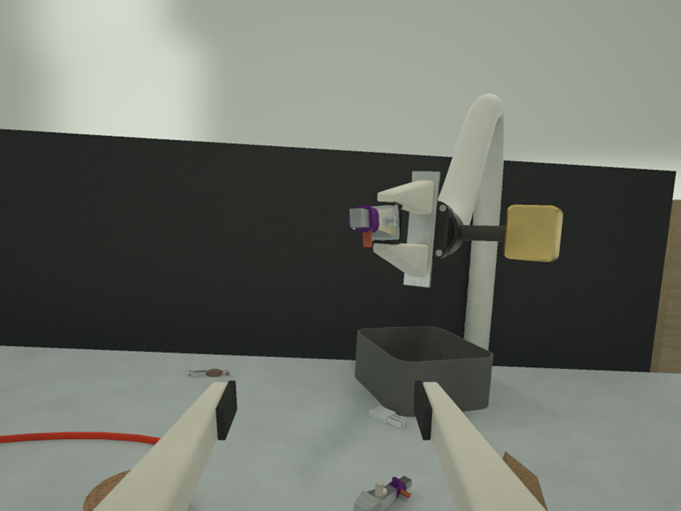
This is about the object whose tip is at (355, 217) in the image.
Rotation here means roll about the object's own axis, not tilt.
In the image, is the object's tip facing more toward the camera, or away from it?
Toward
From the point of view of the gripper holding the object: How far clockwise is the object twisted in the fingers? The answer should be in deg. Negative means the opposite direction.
+7
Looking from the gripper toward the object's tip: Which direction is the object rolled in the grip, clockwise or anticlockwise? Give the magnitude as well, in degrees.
7° clockwise
